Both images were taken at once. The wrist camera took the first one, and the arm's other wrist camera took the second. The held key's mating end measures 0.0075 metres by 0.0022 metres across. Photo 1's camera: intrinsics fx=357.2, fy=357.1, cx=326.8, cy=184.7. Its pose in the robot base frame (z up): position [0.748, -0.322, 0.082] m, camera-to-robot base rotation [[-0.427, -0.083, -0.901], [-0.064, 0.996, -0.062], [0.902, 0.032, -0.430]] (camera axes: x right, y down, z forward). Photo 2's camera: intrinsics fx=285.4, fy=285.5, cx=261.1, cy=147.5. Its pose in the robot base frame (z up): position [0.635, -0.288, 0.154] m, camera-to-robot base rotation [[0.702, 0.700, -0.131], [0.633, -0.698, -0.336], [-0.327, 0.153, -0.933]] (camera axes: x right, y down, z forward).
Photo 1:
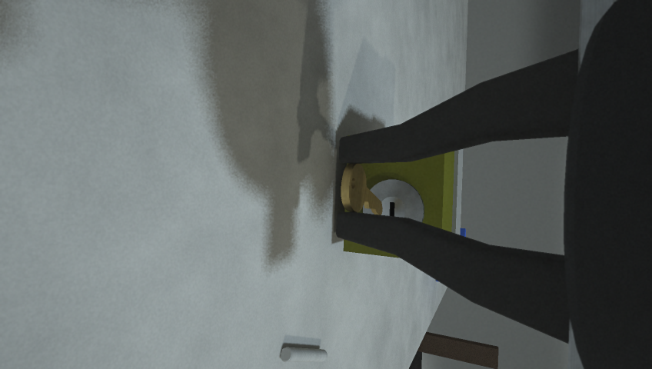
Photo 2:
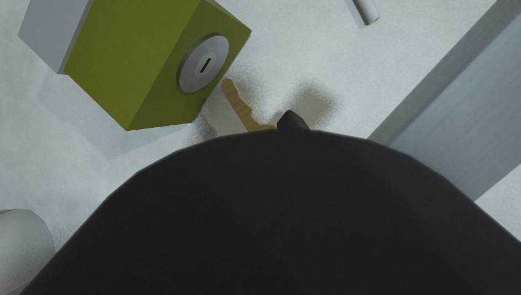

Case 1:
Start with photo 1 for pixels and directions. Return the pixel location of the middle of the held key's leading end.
(380, 211)

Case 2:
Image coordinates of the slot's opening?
(392, 210)

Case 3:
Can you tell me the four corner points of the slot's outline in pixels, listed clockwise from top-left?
(389, 202), (394, 202), (394, 218), (389, 217)

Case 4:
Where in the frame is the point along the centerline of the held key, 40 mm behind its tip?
(350, 184)

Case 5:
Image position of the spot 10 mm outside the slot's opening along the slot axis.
(386, 211)

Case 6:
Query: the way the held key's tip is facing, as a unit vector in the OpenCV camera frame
[0.40, 0.31, 0.86]

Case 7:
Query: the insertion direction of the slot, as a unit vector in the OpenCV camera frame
[0.43, 0.02, 0.90]

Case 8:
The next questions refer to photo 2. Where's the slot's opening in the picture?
(205, 65)

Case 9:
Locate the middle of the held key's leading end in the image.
(224, 79)

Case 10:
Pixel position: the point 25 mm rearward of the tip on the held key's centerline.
(253, 124)

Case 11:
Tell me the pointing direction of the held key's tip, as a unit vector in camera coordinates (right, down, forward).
[-0.54, -0.84, 0.04]

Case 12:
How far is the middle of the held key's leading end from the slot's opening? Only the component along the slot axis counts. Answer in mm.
10 mm

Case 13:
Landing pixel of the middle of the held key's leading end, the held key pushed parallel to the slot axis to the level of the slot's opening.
(208, 65)

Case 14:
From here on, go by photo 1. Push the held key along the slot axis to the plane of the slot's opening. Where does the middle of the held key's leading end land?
(386, 210)

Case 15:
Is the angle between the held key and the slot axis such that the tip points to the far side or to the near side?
far side

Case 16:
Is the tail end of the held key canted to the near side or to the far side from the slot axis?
near side

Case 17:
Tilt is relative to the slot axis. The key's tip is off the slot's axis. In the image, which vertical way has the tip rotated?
Down

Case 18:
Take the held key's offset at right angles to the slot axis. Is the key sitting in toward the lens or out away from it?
out

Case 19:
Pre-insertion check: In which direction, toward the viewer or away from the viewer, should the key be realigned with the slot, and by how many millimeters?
Toward the viewer, 3 mm

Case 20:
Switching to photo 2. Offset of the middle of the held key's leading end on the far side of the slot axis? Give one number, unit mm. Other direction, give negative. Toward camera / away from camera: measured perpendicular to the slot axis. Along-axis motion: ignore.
3

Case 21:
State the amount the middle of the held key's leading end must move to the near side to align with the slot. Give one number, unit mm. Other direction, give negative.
3
